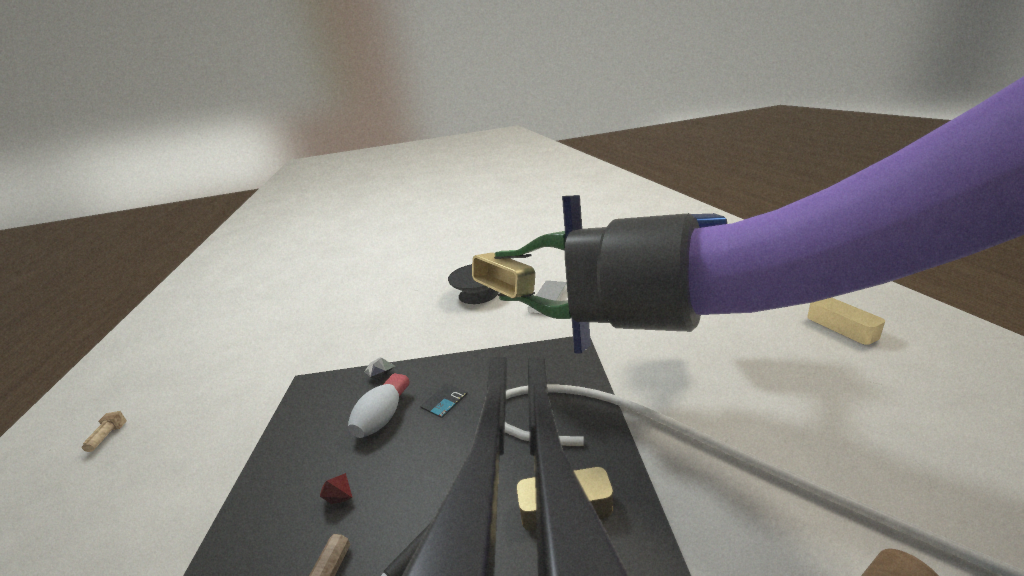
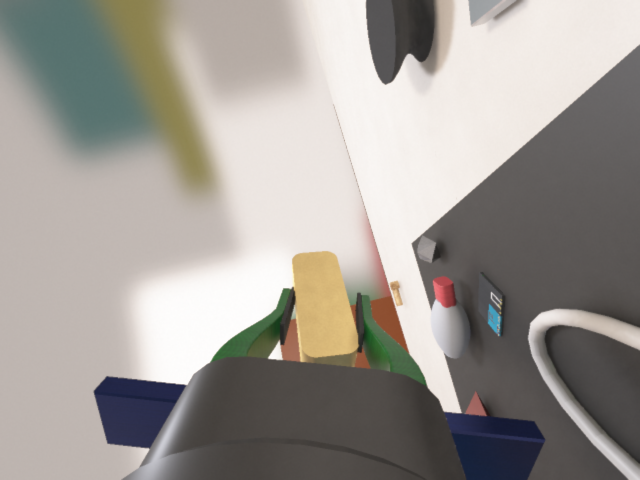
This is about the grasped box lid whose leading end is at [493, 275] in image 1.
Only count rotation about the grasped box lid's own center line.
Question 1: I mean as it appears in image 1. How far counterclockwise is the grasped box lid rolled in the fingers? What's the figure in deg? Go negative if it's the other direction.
-13
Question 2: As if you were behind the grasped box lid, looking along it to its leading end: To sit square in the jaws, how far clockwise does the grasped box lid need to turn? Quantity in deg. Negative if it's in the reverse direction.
13
